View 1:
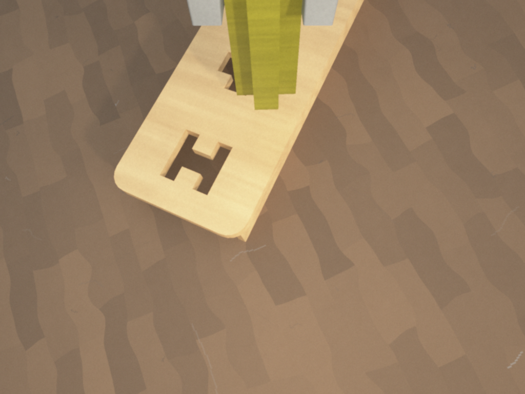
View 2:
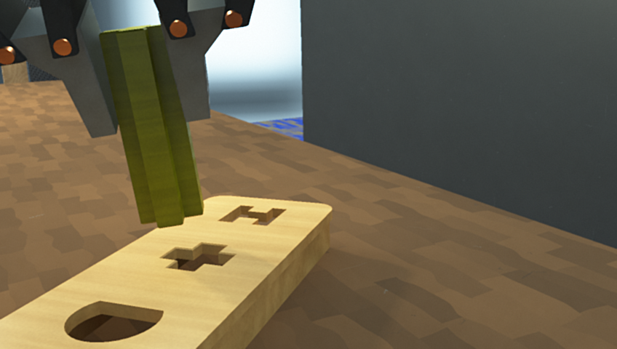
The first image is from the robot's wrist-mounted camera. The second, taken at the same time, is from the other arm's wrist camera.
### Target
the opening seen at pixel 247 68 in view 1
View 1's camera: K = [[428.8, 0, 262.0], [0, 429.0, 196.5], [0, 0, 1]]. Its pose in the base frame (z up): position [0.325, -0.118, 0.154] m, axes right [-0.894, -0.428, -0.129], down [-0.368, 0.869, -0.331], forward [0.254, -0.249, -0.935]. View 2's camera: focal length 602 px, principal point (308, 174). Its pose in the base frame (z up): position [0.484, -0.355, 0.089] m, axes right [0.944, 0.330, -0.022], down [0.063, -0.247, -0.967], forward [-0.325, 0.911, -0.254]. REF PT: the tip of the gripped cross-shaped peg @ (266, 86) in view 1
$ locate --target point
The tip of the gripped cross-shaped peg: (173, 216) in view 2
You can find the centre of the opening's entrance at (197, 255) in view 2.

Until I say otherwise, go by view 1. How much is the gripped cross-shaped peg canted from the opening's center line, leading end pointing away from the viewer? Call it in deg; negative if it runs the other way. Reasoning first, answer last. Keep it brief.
If it were straight, the gripped cross-shaped peg would be seen about 35° from end-on
It's seen about 37° from end-on
Its tail end leans 37 - 35 = 2° away from the viewer, so its leading end points toward the viewer
So: -2
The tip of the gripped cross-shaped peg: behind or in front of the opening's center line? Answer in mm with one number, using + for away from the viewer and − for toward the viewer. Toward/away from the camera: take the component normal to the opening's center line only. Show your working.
View 1: leading end at (266, 86), opening at (247, 68)
View 2: leading end at (173, 216), opening at (197, 255)
Let g be the gap along the axis, d the offset away from view 1's camera, and s the offset to the right in view 1
s ≈ 5.3 mm
In view 1 it looks -7.4 mm out along the axis: 0.61 g + 0.8 d - 0.02 s = -7.4
In view 2 it looks 14.0 mm out along the axis: 0.93 g - 0.37 d - 0.04 s = 14.0
Solving: g = 8.9 mm, d = -15.9 mm
So: -15.9
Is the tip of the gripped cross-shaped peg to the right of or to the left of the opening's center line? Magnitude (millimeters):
Right, 5.3 mm
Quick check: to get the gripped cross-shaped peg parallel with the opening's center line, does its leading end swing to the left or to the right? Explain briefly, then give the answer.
Leading end at (266, 86)
30 mm back along its center line: (264, 21)
If it were straight, that would be at (253, 26)
The difference has a component of 11.6 px to the right
At about 3.49 px/mm, that's 11.6 / 3.49 = 3.3 mm
Its tail end leans asin(3.3 / 30) = 6° that way, so its leading end points to the left
So: Right
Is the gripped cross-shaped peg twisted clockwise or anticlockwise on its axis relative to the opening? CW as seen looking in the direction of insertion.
Anticlockwise
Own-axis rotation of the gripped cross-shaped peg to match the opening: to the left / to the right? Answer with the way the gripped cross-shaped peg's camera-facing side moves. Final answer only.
Left
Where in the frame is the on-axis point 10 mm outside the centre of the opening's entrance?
(242, 51)
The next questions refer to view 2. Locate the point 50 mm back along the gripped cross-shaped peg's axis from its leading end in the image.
(143, 66)
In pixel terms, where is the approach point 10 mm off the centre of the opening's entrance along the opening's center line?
(195, 226)
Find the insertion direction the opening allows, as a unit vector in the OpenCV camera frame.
[0.02, 0.97, 0.25]
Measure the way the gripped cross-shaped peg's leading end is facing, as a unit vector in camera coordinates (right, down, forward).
[0.12, 0.94, 0.31]
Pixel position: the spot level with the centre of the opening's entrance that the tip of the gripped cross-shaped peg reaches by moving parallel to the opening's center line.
(175, 241)
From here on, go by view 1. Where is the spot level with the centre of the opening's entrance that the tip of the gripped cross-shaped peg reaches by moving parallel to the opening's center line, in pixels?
(269, 99)
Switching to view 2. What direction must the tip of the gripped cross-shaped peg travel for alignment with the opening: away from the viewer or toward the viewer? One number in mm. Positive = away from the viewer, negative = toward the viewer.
-15.5
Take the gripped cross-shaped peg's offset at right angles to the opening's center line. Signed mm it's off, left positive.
6.7 mm
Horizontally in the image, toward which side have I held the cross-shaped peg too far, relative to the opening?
The left.
